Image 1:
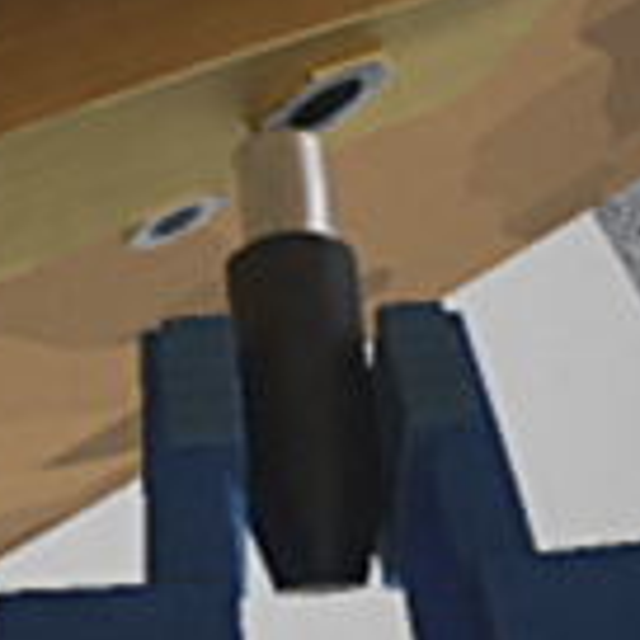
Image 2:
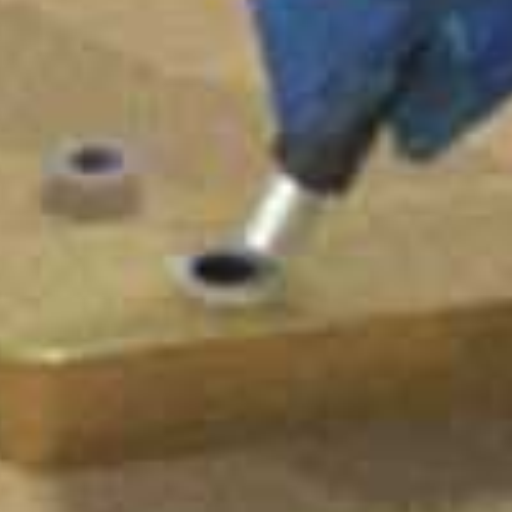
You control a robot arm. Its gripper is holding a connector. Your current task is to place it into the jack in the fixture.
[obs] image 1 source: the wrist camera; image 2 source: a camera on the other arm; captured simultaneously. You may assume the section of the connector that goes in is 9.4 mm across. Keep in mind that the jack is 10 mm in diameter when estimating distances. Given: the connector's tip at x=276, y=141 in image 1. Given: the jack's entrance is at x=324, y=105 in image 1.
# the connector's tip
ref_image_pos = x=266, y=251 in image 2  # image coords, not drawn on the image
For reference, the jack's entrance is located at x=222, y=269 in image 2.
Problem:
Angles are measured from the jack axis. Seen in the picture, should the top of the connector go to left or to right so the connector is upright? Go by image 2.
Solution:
left

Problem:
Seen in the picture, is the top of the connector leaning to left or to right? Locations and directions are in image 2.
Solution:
right

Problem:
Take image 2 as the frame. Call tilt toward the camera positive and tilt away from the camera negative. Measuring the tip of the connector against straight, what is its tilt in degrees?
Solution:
+6.1°

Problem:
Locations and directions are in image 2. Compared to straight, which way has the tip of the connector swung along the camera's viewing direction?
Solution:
Toward the camera

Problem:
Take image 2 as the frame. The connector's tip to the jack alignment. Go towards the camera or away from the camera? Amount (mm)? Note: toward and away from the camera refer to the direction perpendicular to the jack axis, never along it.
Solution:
3 mm towards
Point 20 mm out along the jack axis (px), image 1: x=420, y=263
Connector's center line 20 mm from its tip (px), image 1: x=296, y=318
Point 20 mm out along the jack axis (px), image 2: x=224, y=144
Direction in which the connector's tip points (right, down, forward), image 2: [-0.43, 0.71, 0.56]
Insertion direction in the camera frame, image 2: [-0.01, 0.72, 0.69]
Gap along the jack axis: 2 mm
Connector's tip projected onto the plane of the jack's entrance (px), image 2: x=265, y=260
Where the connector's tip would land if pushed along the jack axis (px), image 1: x=268, y=129

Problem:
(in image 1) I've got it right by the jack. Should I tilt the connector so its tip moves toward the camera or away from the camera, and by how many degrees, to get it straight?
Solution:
Tip toward the camera, 15.1°
